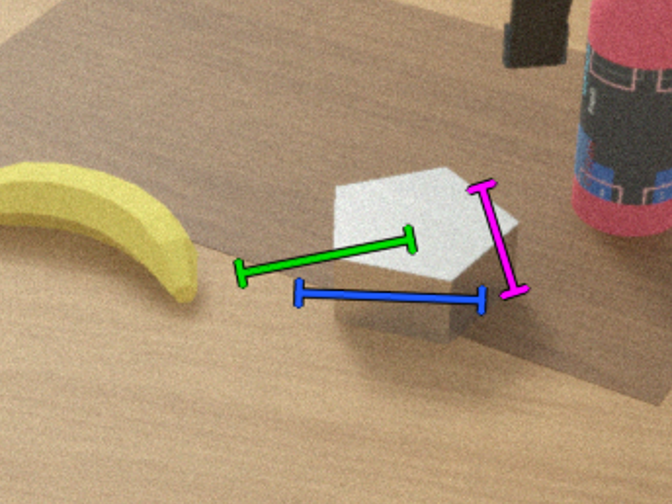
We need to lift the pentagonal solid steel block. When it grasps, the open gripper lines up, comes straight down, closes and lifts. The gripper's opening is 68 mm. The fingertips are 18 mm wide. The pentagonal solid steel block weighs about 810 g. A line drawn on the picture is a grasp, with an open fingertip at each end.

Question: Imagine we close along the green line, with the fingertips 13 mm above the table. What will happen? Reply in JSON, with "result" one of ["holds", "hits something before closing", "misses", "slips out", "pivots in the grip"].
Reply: {"result": "hits something before closing"}
